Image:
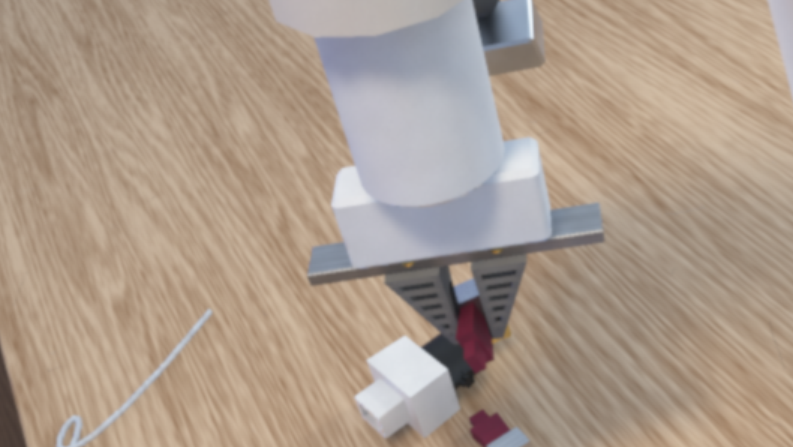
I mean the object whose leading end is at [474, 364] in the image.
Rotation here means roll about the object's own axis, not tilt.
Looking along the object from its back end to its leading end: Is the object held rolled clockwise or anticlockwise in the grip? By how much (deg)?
Clockwise, 18°
